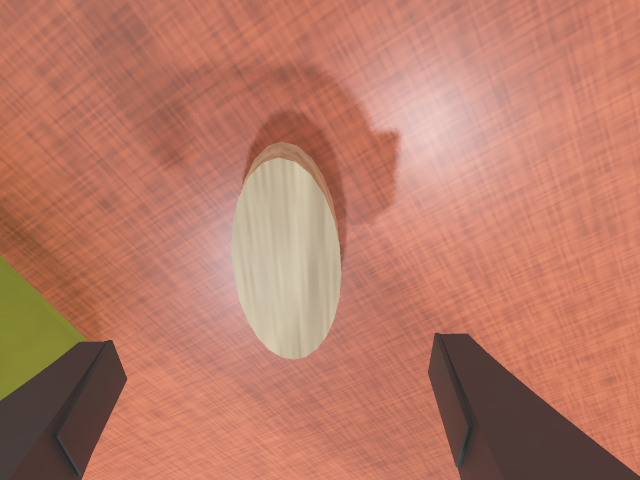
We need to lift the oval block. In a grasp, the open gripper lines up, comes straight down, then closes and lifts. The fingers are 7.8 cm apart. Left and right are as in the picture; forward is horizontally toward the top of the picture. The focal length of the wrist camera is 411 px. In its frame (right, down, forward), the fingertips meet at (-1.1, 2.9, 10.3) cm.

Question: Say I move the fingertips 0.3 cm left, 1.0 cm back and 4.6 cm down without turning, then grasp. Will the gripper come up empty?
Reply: No

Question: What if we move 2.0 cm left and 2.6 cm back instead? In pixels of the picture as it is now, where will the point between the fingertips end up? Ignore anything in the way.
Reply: (209, 422)

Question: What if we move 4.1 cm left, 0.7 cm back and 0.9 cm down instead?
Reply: (130, 350)

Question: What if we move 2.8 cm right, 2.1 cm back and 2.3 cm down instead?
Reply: (371, 346)

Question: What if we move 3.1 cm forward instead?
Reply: (267, 254)

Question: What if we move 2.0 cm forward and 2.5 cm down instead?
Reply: (277, 237)

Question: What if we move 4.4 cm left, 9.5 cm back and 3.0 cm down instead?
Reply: (192, 458)
